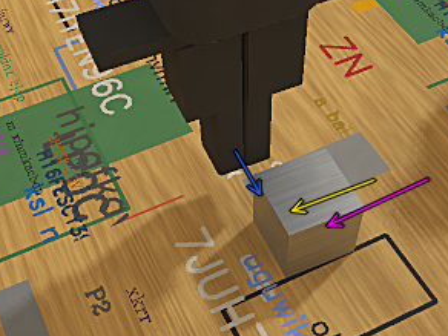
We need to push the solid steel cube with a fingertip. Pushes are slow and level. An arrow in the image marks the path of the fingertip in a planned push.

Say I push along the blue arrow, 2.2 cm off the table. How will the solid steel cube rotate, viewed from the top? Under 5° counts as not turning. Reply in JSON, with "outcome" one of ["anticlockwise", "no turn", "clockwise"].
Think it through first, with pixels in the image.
The push goes from [235, 151] to [260, 194].
In the image, it goes mostly down.
The center of mass is at [305, 213]. Projected to the push's height, it's at [306, 203].
The push's line passes left of the center of mass.
Pushing down, left of the center of mass, turns it counterclockwise.
Answer: {"outcome": "anticlockwise"}
